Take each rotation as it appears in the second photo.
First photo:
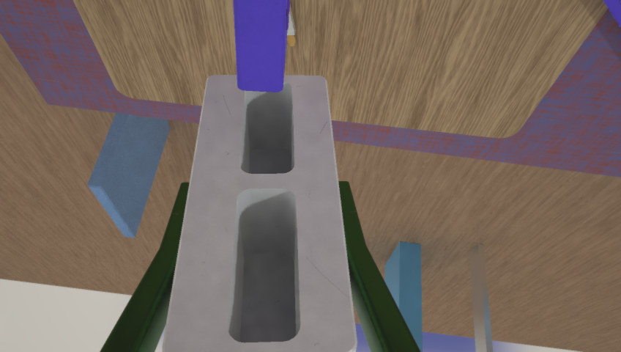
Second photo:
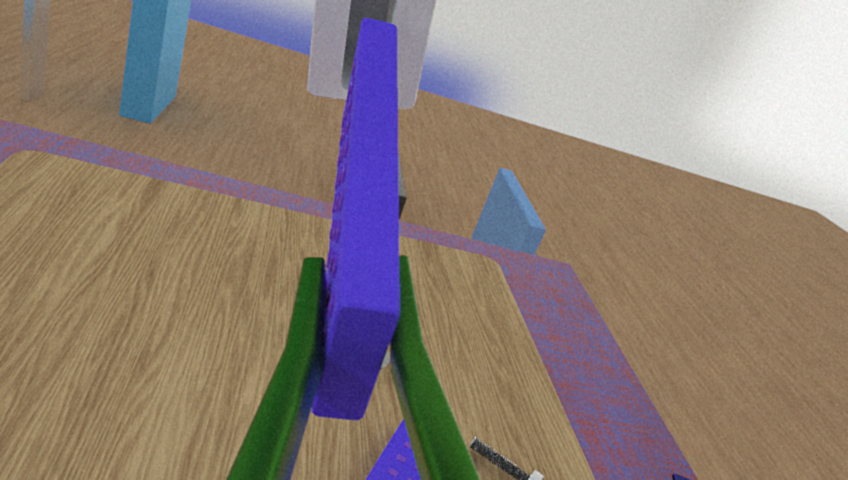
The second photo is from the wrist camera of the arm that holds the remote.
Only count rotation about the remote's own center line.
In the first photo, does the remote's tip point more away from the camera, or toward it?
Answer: Away
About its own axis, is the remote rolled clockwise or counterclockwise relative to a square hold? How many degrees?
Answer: 12.1° clockwise
